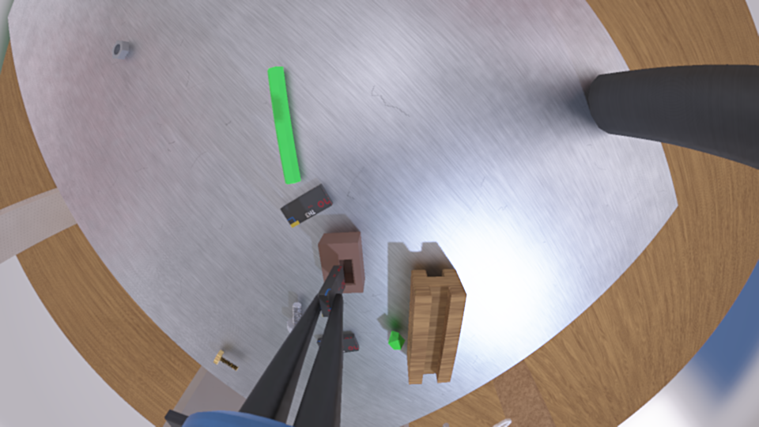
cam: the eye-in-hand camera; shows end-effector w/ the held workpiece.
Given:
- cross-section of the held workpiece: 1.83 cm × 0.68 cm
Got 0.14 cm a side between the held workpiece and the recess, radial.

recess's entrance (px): [346, 272]
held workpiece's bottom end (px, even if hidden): [339, 275]
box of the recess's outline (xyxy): [338, 259, 354, 284]
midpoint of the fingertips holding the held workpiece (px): [330, 296]
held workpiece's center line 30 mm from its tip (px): [328, 298]
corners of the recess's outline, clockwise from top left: [338, 260], [351, 259], [354, 284], [342, 284]
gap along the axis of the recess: 7 mm
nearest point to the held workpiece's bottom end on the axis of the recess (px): [345, 276]
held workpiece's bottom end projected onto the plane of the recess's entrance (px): [341, 271]
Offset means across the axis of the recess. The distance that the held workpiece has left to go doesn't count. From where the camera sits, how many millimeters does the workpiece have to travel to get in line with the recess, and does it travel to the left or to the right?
4 mm, to the right
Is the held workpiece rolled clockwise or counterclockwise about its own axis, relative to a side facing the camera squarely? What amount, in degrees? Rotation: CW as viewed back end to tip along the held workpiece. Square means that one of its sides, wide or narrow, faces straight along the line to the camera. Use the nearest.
counterclockwise, 28.7°
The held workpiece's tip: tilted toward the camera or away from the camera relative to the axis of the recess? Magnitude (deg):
toward, 1.7°
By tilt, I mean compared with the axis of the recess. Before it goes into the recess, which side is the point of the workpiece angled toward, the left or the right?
It's angled toward the right.
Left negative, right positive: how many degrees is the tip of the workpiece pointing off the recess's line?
5.0°
